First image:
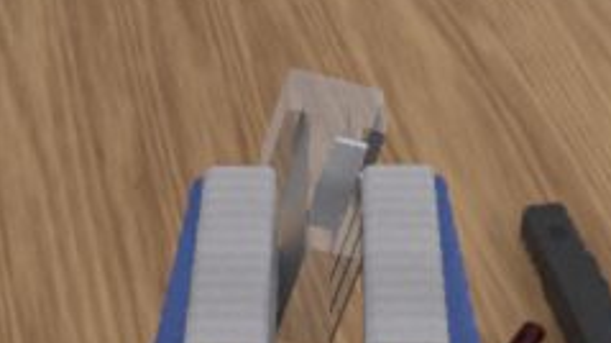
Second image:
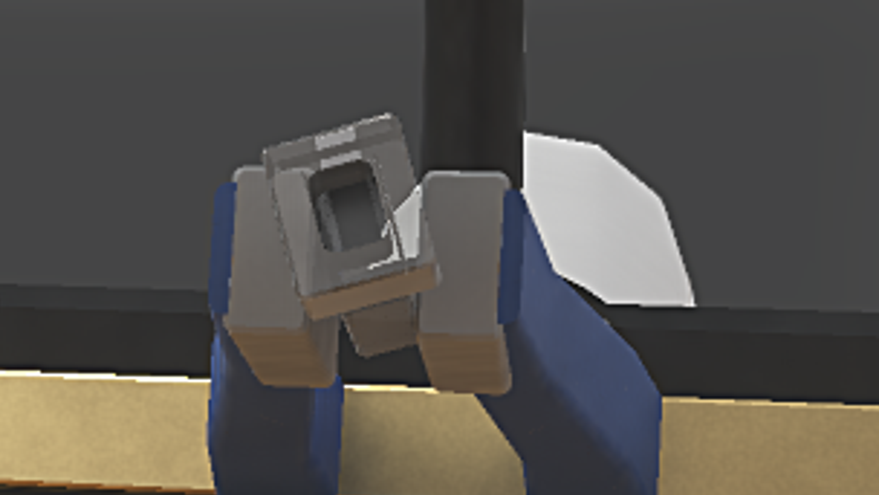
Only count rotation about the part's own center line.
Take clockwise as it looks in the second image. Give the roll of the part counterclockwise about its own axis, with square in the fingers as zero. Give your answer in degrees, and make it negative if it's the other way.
17

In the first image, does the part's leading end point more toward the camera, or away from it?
Away

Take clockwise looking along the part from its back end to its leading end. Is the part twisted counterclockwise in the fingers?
No

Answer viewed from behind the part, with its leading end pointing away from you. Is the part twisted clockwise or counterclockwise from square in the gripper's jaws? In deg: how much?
Clockwise, 17 degrees

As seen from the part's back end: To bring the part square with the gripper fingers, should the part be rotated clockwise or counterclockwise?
Counterclockwise
